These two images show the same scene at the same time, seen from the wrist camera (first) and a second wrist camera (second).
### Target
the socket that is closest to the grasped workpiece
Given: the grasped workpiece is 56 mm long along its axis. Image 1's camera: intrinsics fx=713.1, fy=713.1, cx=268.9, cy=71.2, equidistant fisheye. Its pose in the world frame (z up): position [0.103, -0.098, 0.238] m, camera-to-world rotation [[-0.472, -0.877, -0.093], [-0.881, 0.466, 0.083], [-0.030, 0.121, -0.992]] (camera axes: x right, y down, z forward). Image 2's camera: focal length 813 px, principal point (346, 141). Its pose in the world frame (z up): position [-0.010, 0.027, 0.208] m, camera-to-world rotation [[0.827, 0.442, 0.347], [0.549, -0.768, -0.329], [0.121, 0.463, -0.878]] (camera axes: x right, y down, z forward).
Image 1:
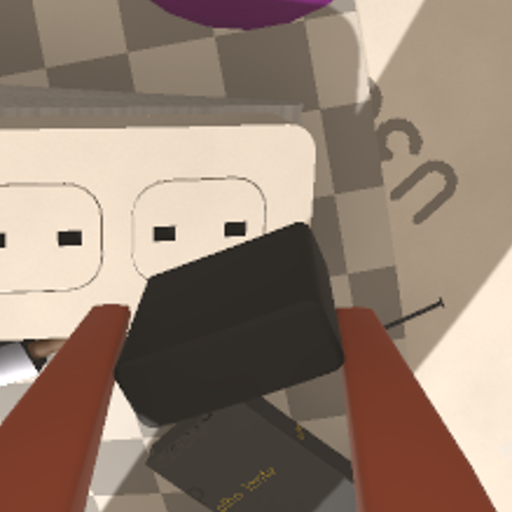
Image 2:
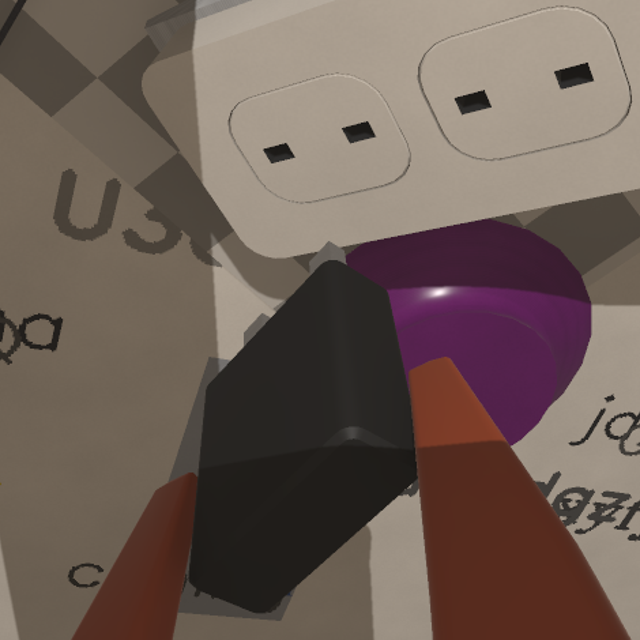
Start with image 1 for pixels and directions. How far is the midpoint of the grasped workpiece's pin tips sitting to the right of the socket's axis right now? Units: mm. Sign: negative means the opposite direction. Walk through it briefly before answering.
Tip at (239, 251), socket at (200, 231)
Gap along the axis ≈ 39.4 mm
Pushed straight in, it lands at (197, 202)
Its miss has a component of 1.6 px to the left
Scale that way ≈ 3.27 px/mm
Offset = 1.6 / 3.27 = 0.5 mm
=> -0.5
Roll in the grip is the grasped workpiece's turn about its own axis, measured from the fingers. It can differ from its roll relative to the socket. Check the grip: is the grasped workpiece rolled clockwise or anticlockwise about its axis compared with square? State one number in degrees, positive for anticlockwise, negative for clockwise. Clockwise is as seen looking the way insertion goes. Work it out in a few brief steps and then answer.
Across its tip, its midline runs from (187, 270) to (293, 230)
Square in the fingers, that would run from (181, 250) to (297, 251)
So it's rolled about 22° anticlockwise
=> 22
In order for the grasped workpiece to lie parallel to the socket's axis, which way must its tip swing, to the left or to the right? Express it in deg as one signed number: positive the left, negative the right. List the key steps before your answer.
Tip at (239, 251)
50 mm back along its center line: (228, 356)
If it were straight, that would be at (324, 346)
The difference has a component of 91.3 px to the left
At about 5.24 px/mm, that's 91.3 / 5.24 = 17.4 mm
Its tail end leans asin(17.4 / 50) = 20° that way, so its tip points to the right
=> 20
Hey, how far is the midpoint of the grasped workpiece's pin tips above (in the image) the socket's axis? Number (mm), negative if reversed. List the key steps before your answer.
Tip at (239, 251), socket at (200, 231)
Gap along the axis ≈ 39.4 mm
Pushed straight in, it lands at (197, 202)
Its miss has a component of 28.8 px toward the top of the picture
Scale that way ≈ 3.15 px/mm
Offset = 28.8 / 3.15 = 9.1 mm
=> 9.1
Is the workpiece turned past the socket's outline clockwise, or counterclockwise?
counterclockwise
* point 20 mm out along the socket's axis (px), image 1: (219, 256)
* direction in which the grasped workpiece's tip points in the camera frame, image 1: [0.00, -0.14, 0.99]
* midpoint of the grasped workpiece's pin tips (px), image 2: (293, 290)
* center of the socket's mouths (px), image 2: (317, 143)
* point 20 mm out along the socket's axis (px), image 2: (294, 197)
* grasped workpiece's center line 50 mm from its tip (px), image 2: (301, 498)
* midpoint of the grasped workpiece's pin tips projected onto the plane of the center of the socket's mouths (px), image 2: (337, 171)
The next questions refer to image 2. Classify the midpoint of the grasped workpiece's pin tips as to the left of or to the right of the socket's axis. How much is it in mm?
right, 7.0 mm
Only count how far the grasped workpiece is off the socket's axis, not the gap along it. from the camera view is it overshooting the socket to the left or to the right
to the right
